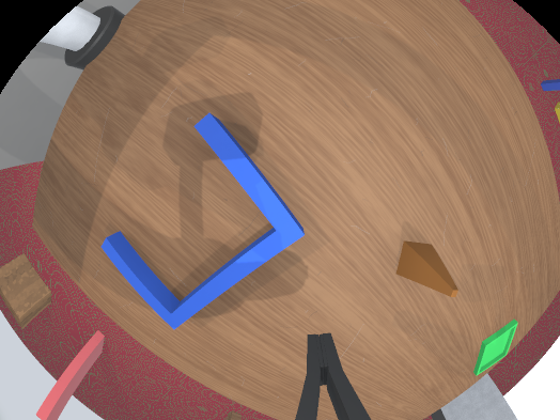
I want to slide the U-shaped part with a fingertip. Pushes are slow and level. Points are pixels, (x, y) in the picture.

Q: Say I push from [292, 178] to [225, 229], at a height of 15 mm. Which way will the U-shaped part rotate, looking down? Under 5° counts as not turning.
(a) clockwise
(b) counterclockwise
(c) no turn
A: c
